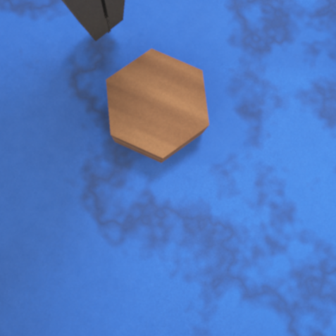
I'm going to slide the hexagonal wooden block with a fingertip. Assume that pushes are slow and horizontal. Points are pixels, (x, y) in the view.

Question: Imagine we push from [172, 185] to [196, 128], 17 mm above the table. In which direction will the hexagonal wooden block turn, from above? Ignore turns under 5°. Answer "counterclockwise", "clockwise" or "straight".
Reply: counterclockwise
